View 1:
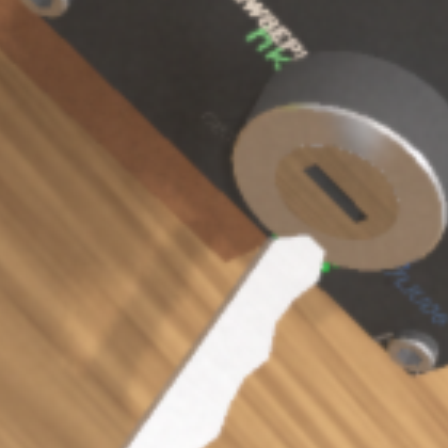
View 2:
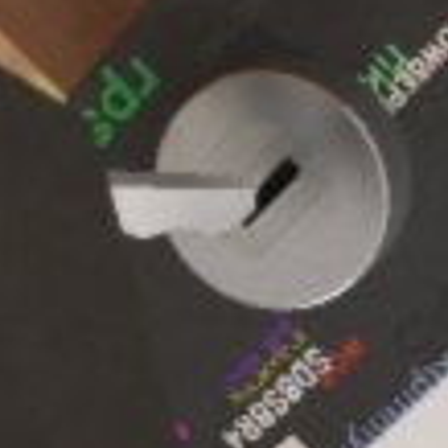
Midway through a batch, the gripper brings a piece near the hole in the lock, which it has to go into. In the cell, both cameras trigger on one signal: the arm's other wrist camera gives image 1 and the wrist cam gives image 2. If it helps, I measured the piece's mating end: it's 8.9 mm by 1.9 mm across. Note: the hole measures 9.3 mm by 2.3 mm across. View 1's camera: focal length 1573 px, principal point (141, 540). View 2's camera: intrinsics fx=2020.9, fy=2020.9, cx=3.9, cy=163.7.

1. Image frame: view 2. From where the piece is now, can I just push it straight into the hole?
Not yet. Tilt the piece's tail end 17° right and 12° down in the image, pivoting on its tip. Then slide it straight in.
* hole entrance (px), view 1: (336, 193)
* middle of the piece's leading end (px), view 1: (312, 243)
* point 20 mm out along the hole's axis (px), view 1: (272, 325)
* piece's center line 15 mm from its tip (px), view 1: (237, 350)
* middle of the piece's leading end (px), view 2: (240, 211)
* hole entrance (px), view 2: (267, 192)
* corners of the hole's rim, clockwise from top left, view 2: (287, 155), (303, 171), (246, 229), (231, 214)
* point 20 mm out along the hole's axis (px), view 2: (197, 243)
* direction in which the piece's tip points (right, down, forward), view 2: [0.67, 0.02, 0.74]
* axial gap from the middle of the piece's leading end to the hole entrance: 7.6 mm
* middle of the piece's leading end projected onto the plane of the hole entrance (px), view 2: (265, 192)
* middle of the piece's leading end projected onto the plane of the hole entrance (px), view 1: (336, 194)
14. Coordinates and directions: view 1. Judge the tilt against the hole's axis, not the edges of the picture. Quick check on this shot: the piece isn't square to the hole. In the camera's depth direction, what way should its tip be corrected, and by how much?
Away from the camera, 19°
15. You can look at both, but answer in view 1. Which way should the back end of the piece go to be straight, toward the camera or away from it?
Toward the camera, by 19°.
